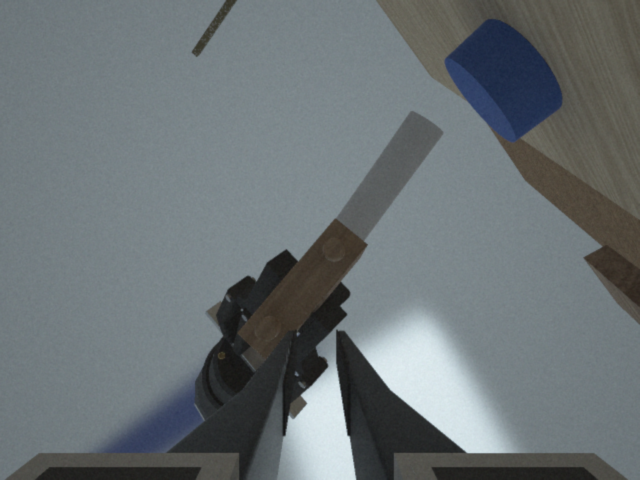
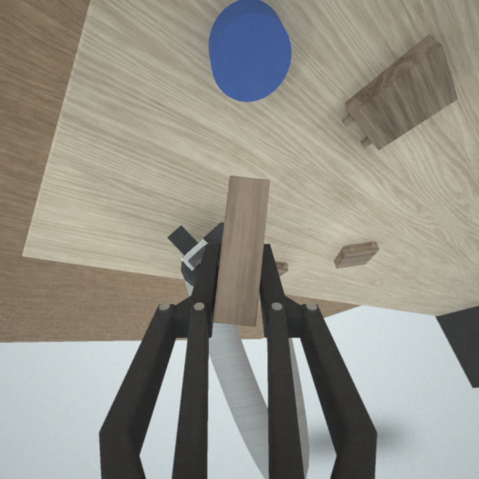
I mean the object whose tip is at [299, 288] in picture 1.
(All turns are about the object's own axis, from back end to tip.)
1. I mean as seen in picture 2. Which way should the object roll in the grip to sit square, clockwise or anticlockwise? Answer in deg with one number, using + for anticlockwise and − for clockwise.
6
